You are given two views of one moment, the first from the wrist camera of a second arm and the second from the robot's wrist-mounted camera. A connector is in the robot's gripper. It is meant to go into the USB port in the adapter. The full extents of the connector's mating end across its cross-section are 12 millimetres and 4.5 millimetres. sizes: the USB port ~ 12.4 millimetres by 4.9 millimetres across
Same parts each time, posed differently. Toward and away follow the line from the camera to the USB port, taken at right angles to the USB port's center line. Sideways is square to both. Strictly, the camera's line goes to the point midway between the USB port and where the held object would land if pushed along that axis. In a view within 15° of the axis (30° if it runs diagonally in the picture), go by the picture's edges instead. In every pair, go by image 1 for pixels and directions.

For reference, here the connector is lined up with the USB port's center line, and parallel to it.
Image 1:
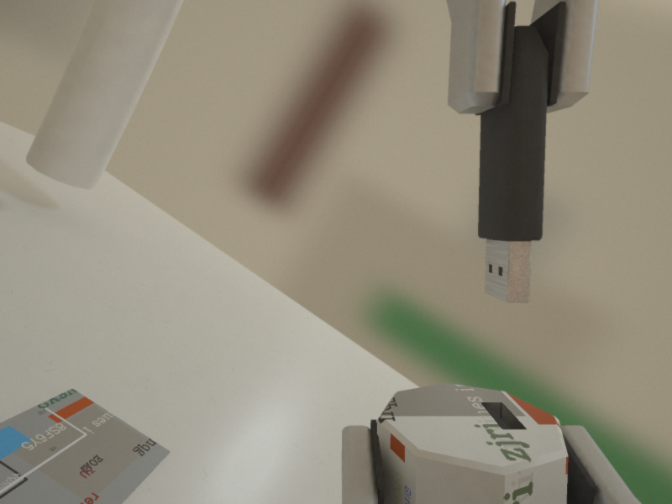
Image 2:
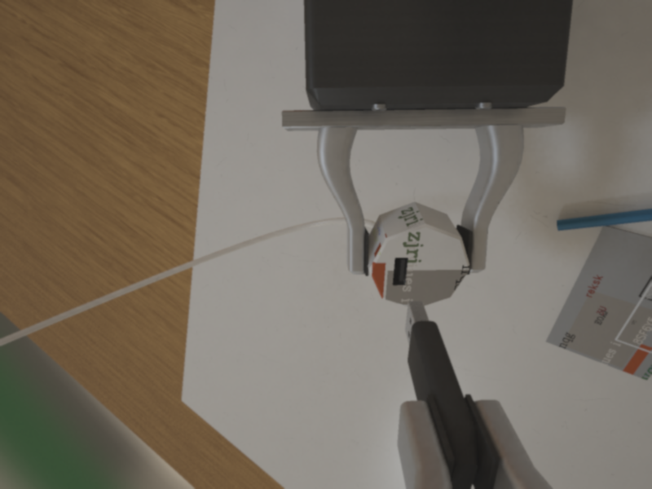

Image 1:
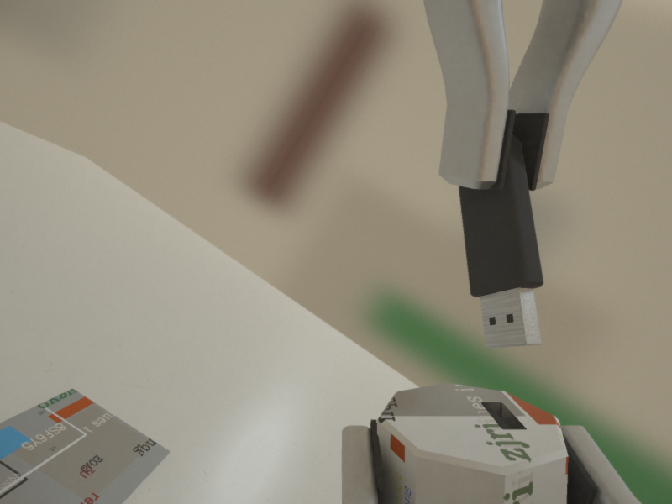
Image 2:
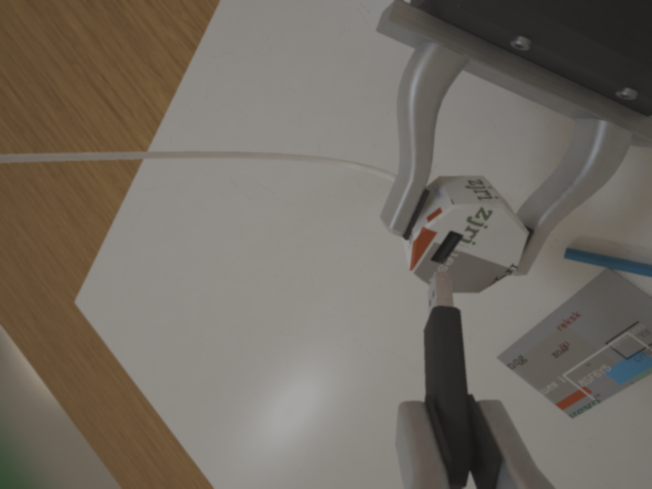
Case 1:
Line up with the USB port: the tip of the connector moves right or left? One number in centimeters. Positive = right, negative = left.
-0.16
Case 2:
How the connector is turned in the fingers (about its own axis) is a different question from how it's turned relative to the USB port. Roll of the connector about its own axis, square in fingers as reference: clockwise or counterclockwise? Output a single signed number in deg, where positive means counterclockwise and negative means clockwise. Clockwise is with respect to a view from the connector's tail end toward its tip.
+2
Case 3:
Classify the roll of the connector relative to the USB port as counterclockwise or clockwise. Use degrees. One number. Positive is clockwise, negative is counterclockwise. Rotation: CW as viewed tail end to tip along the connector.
-22
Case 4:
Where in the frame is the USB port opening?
(502, 415)
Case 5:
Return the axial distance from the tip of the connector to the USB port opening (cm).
1.34

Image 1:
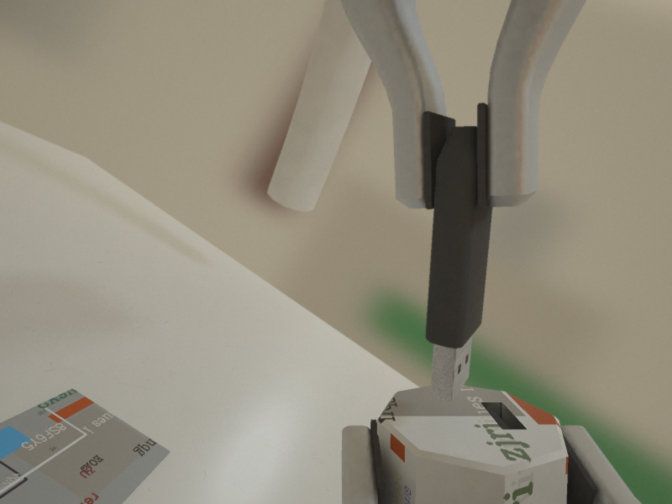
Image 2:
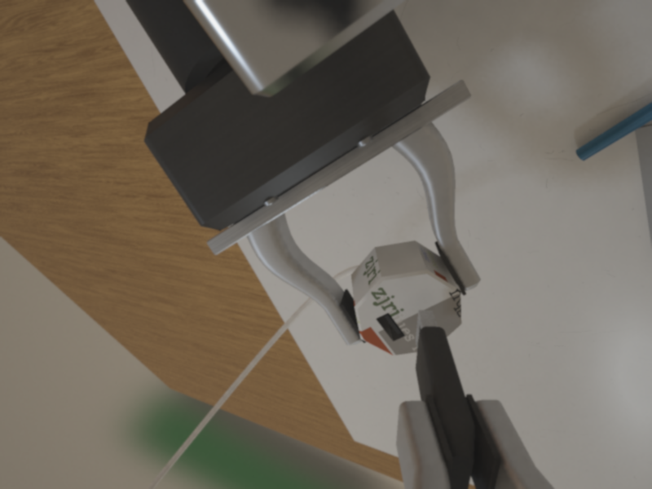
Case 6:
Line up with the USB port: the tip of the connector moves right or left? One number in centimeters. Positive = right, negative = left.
+1.04
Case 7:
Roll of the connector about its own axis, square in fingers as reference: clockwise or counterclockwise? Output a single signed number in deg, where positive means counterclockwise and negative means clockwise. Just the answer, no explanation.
0
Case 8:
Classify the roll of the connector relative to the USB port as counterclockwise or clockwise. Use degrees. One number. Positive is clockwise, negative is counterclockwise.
+33
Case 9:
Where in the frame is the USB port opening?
(502, 415)
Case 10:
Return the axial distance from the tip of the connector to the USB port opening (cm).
0.63

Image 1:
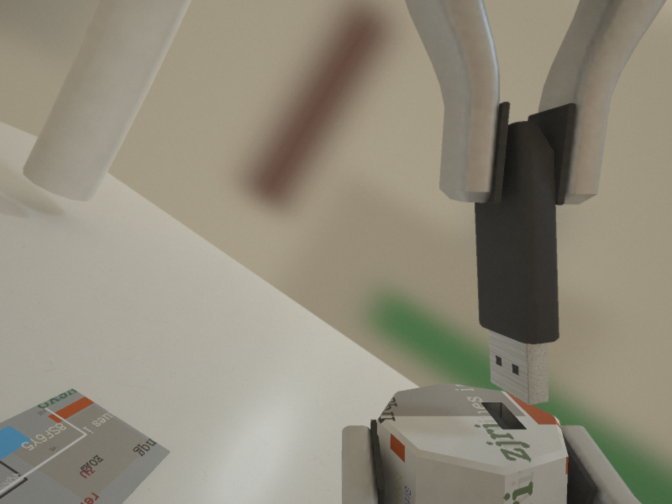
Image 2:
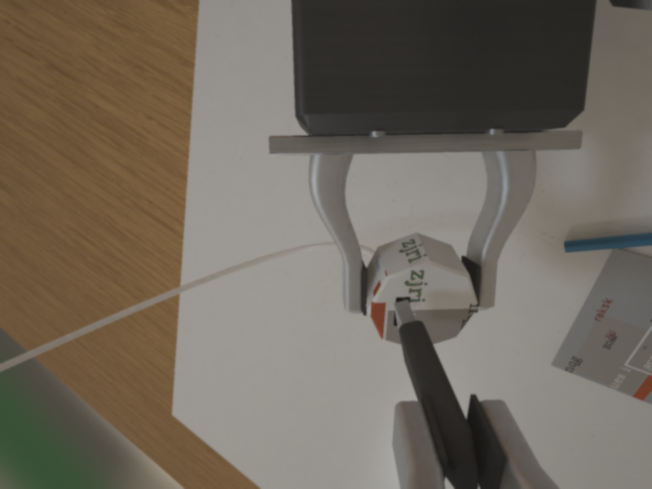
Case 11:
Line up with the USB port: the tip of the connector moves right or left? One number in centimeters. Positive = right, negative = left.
-0.28
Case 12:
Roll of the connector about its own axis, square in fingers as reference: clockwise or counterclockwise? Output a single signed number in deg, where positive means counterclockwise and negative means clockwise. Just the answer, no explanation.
+13
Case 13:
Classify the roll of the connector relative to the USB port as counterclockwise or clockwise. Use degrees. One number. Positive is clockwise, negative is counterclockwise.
-13
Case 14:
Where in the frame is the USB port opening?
(502, 415)
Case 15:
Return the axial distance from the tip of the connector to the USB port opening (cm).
0.67

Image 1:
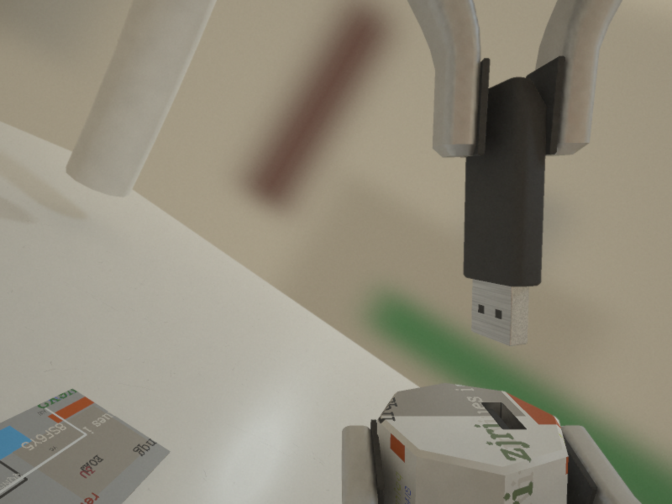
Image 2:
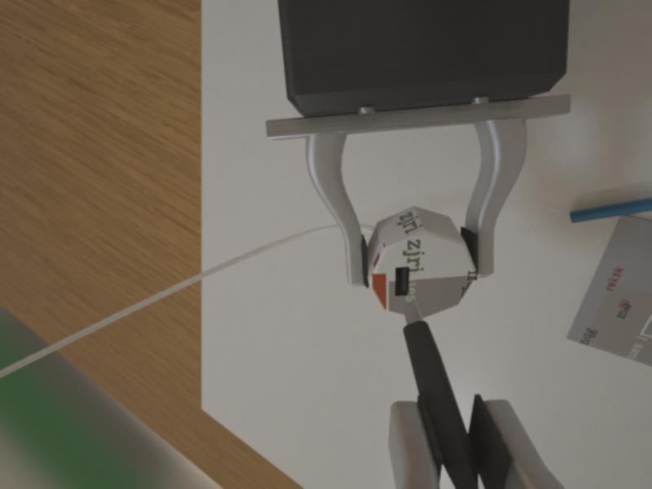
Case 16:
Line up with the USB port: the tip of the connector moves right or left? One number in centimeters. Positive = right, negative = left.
+0.13
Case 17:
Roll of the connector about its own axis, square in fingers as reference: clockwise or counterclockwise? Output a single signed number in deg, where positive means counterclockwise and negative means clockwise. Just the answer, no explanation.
+23
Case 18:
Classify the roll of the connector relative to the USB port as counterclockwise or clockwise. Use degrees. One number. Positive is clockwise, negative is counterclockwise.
-19
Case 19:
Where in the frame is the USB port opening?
(502, 415)
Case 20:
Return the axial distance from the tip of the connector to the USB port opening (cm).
1.61
